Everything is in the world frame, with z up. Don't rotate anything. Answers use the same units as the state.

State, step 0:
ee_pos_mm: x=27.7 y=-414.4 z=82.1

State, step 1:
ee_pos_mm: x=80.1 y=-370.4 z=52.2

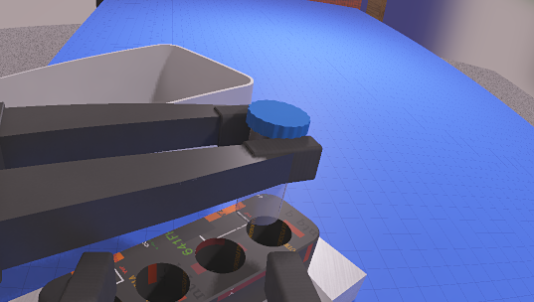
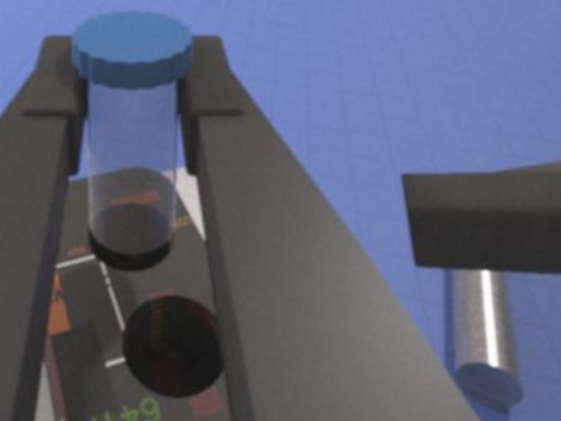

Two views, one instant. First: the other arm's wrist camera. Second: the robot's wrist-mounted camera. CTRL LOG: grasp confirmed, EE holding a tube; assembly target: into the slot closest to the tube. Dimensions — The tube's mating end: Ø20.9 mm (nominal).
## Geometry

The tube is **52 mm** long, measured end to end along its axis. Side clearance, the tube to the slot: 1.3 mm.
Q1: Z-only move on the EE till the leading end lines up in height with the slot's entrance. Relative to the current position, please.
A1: x=0.0 y=0.0 z=-13.8
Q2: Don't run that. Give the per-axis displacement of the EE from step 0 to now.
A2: x=52.4 y=44.0 z=-29.9
